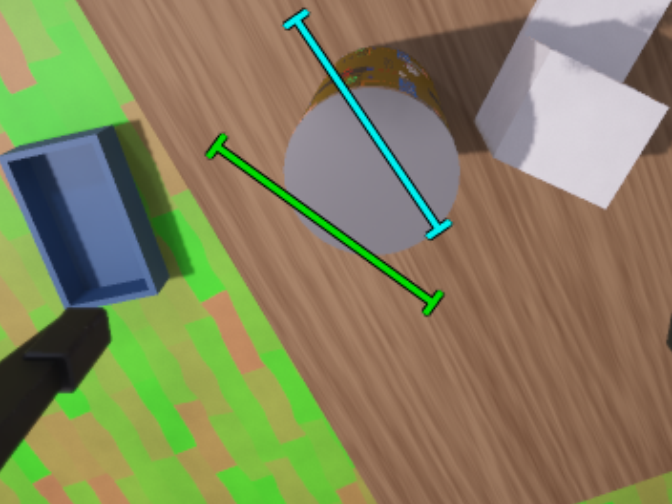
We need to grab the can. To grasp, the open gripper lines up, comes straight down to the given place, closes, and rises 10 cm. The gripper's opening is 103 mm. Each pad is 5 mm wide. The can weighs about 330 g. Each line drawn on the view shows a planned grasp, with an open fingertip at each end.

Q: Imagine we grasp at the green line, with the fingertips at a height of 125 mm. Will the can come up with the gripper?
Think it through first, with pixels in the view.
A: Open fingertips: (216, 146) and (433, 302)
Way in: clear.
Between the pads: nothing. They close 3 mm short of it.
Answer: No
